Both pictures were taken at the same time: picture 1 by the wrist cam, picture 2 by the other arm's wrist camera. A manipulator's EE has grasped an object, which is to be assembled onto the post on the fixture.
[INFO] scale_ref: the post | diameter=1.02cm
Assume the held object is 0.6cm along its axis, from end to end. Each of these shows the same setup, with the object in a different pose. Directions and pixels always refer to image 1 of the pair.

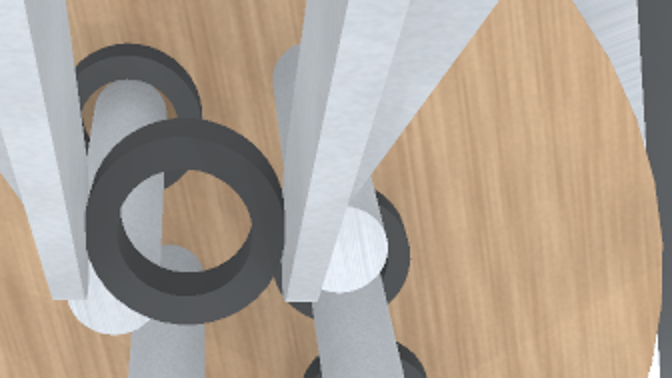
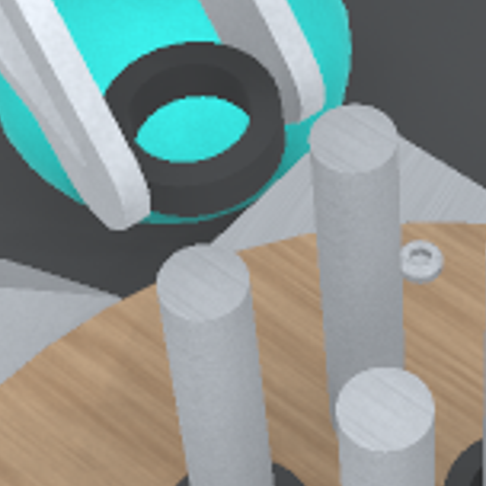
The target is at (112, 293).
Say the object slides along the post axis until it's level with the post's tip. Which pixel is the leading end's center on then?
(187, 190)
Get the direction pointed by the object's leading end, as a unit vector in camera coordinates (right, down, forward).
[0.00, -0.54, 0.84]

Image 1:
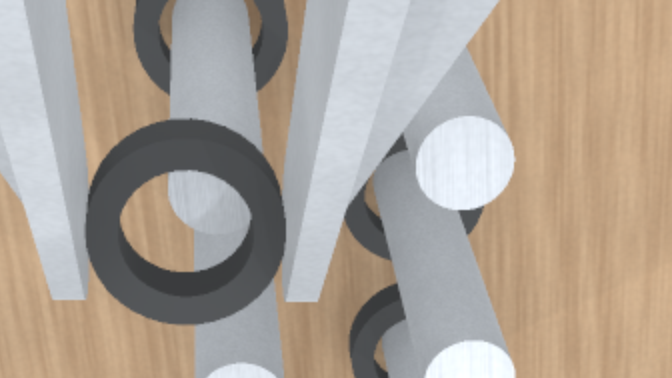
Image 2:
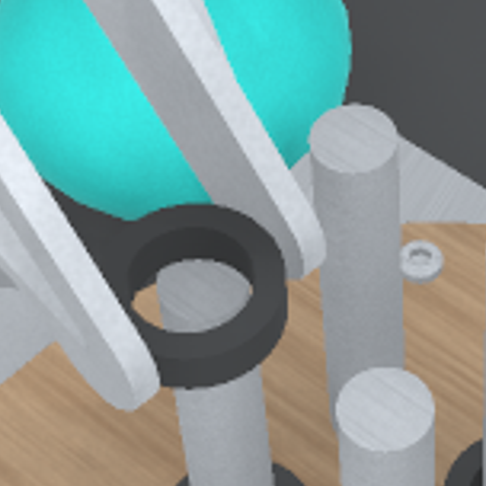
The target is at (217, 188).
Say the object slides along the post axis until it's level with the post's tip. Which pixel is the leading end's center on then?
(185, 210)
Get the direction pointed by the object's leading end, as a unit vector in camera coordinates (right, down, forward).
[-0.05, -0.55, 0.84]

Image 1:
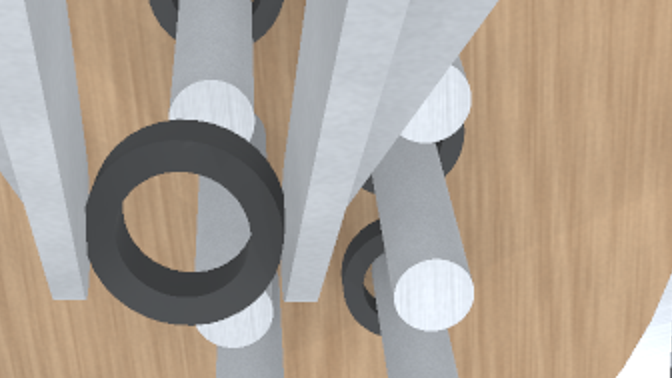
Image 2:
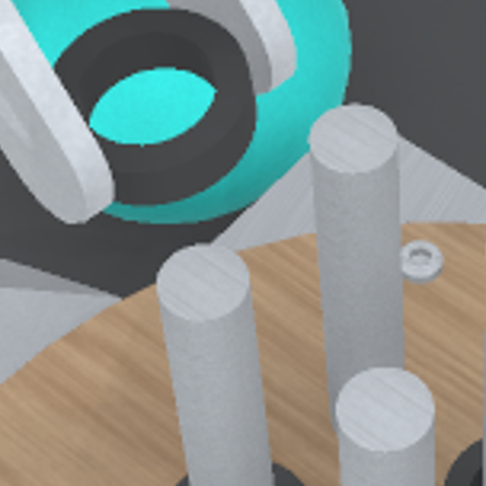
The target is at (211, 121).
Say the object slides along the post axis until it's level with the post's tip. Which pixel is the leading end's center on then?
(194, 112)
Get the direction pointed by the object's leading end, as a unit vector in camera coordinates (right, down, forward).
[0.07, -0.56, 0.83]

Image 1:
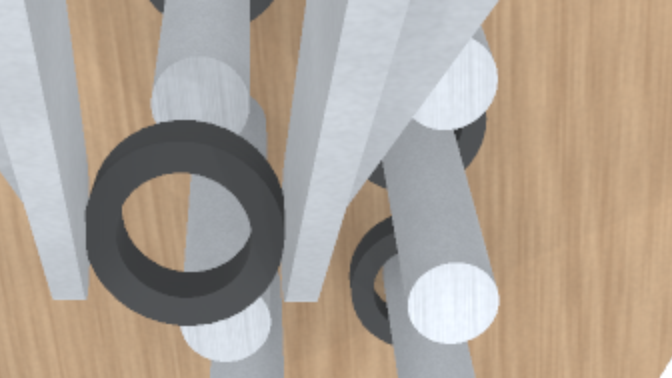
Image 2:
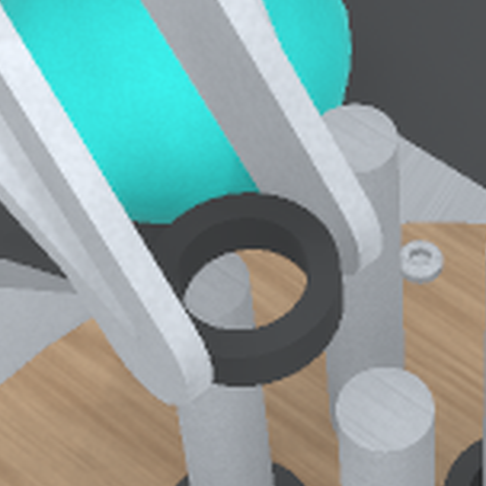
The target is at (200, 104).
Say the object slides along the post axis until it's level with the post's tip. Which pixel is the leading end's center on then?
(190, 187)
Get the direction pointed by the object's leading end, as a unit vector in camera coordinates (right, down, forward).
[0.04, -0.57, 0.82]

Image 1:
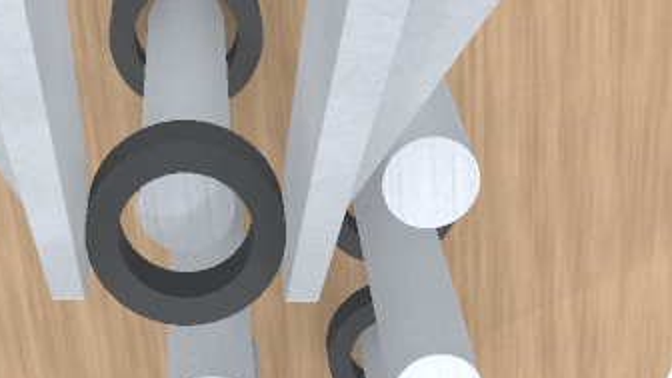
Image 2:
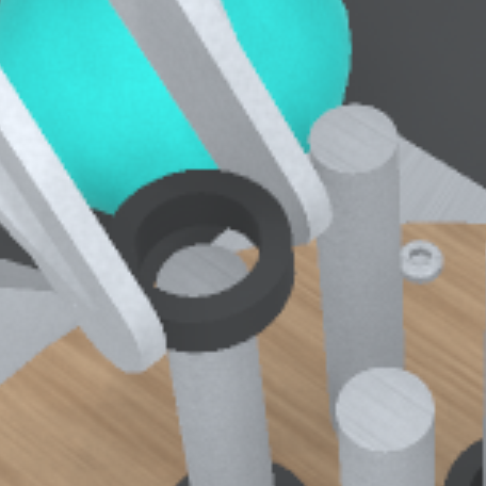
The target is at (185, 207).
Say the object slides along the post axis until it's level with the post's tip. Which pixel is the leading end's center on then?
(185, 207)
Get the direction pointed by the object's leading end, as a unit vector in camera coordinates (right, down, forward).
[-0.04, -0.57, 0.82]
